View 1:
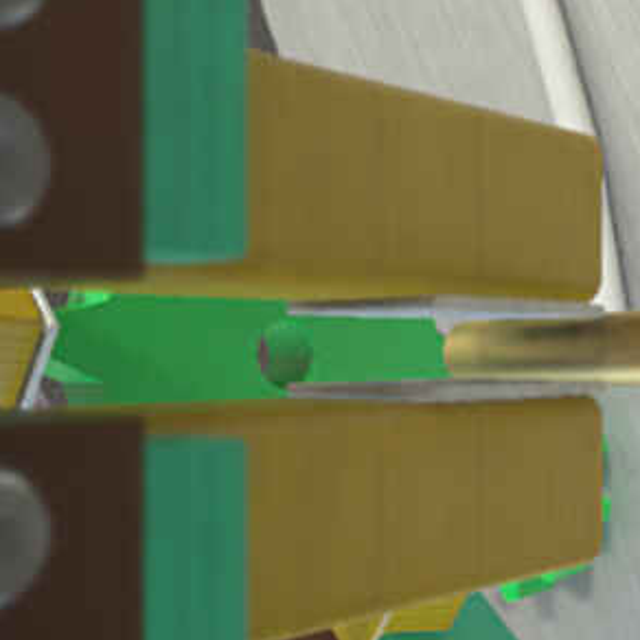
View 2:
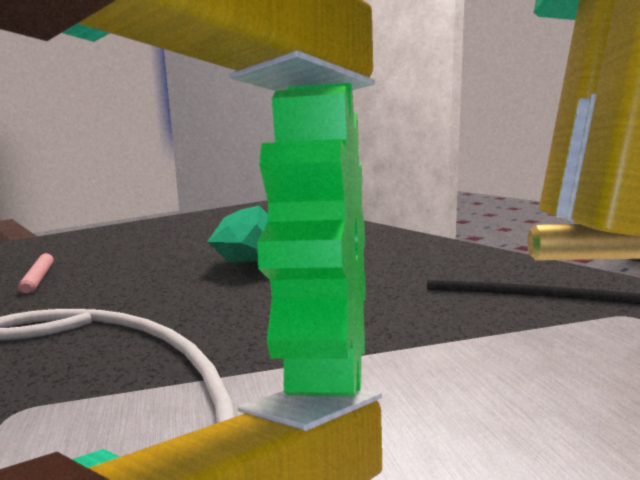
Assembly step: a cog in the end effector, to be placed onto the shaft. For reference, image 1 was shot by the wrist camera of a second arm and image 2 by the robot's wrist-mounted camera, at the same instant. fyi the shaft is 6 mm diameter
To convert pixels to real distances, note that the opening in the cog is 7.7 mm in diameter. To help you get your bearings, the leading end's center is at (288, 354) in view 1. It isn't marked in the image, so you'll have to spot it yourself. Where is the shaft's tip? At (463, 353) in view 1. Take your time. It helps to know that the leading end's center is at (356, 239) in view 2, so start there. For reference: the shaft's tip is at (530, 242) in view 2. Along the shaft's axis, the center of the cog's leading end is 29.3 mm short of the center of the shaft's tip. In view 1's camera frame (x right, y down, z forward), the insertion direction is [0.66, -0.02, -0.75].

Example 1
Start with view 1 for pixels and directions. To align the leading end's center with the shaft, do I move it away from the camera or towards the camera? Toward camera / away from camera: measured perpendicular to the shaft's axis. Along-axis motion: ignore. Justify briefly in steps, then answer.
View 1: leading end at (288, 354), shaft at (463, 353)
View 2: leading end at (356, 239), shaft at (530, 242)
Let g be the gap along the axis, d the offset away from view 1's camera, and s the offset downward in view 1
s ≈ -0.5 mm
In view 1 it looks 19.4 mm out along the axis: 0.63 g - 0.78 d = 19.4
In view 2 it looks 28.5 mm out along the axis: 0.97 g + 0.04 d - 0.23 s = 28.5
Solving: g = 29.3 mm, d = -1.2 mm
=> away
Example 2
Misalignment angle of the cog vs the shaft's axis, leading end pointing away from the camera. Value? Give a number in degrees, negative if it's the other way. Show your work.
Leading end at (288, 354)
10 mm back along its center line: (244, 355)
If it were straight, that would be at (243, 355)
The difference has a component of 0.2 px away from the camera
At about 7.71 px/mm, that's 0.2 / 7.71 = 0.0 mm
Its back end leans asin(0.0 / 10) = 0° that way
=> 0
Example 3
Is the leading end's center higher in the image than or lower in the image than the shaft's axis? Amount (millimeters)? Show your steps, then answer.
Leading end at (288, 354), shaft at (463, 353)
Gap along the axis ≈ 29.3 mm
Pushed straight on, it lands at (452, 348)
Its miss has a component of 5.6 px up in the image
Scale that way ≈ 10.84 px/mm
Offset = 5.6 / 10.84 = 0.5 mm
=> higher, 0.5 mm
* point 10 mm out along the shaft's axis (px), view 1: (399, 355)
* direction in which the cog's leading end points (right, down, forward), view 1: [0.66, -0.02, -0.75]
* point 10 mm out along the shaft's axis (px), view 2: (469, 244)
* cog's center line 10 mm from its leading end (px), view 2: (300, 240)
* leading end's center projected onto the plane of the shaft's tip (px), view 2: (529, 235)
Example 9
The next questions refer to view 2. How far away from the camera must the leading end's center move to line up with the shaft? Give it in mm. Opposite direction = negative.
-0.3
